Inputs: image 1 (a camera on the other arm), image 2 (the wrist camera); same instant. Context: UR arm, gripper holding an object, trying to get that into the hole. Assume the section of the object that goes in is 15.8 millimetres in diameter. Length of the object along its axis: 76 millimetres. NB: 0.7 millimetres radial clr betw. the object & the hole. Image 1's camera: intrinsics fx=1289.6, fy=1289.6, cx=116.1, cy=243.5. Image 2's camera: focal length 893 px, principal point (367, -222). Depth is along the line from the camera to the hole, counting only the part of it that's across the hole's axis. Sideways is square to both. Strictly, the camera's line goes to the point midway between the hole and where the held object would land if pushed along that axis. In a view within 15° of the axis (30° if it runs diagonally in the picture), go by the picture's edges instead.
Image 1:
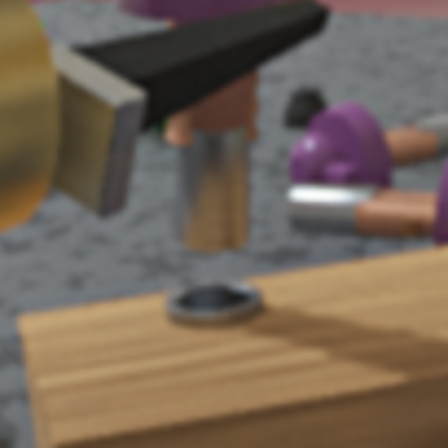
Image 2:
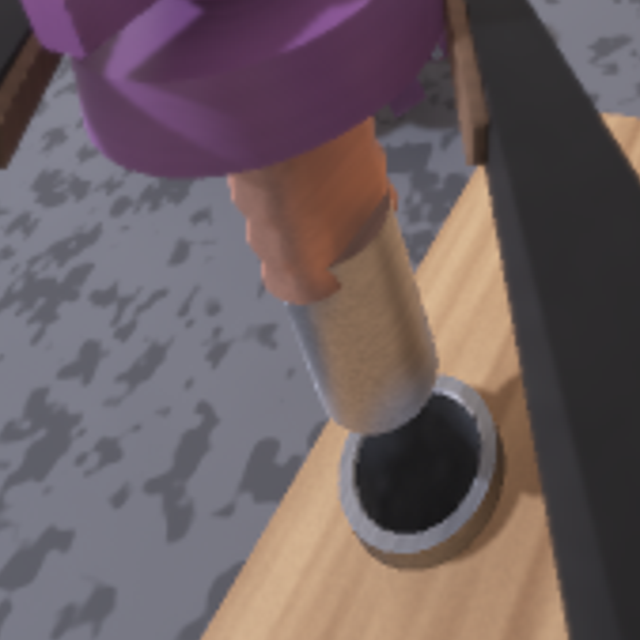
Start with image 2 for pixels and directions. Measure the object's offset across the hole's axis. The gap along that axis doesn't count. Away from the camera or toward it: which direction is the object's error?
Away from the camera.
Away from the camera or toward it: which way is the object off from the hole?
away
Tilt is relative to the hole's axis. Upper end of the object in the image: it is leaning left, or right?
right
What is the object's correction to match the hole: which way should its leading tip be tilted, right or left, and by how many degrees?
Right, 7 degrees
